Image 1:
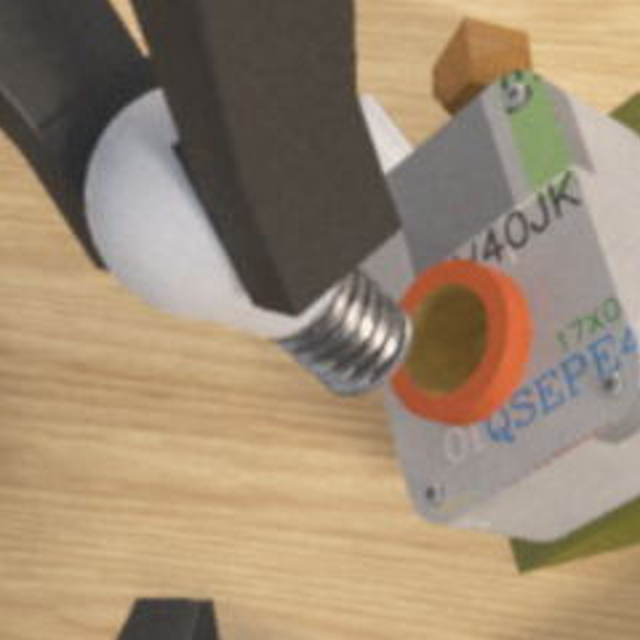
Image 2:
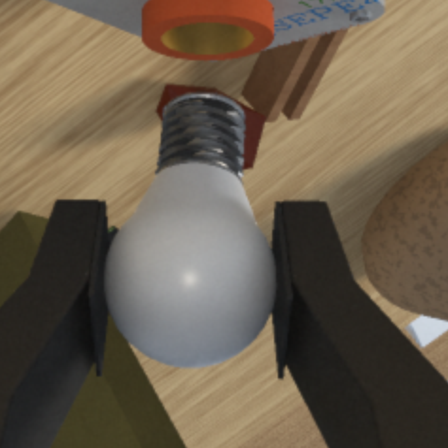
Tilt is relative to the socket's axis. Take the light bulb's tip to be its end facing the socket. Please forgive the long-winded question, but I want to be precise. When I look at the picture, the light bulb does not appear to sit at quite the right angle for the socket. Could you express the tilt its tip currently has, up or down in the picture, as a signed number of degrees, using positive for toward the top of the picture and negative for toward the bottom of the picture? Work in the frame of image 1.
-21°
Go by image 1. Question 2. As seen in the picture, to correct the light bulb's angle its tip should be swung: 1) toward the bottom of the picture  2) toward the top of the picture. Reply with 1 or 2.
2
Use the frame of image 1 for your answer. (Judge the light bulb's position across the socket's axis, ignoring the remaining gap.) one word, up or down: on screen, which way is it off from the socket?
down
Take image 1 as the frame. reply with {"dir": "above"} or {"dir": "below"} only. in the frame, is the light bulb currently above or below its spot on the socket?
{"dir": "below"}
